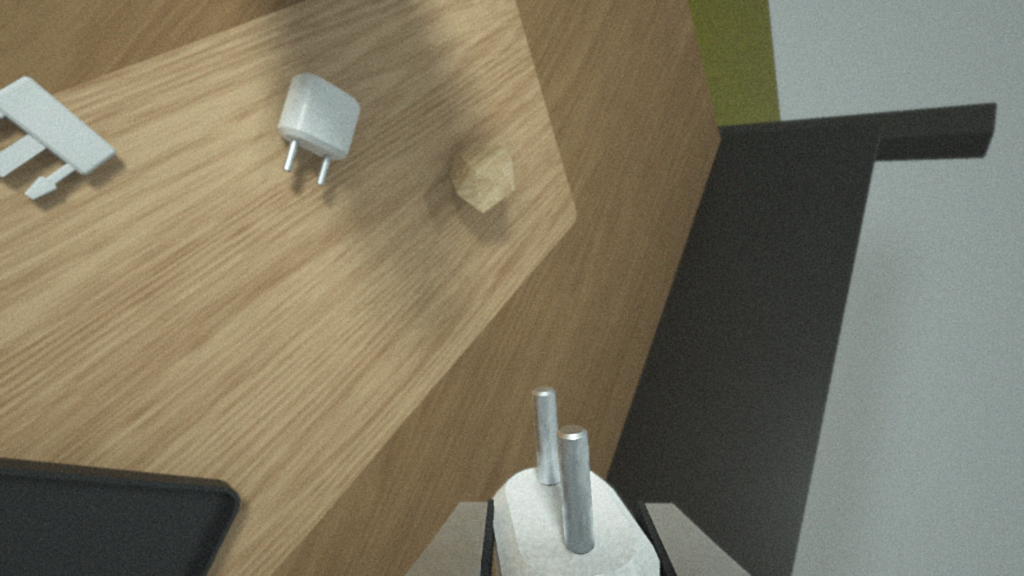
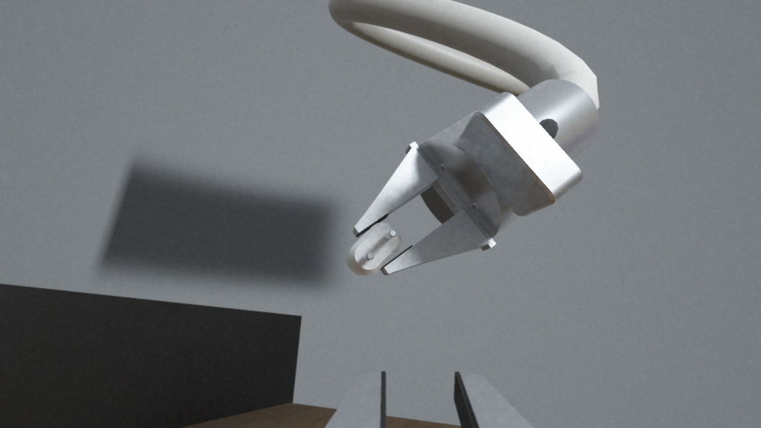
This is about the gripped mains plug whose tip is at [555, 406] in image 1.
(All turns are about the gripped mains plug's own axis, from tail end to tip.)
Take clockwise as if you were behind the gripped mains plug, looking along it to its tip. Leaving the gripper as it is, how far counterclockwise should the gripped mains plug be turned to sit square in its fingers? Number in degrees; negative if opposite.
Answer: 9

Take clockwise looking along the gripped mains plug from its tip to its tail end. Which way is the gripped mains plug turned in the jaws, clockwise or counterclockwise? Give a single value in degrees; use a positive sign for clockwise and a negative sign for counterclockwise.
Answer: -9
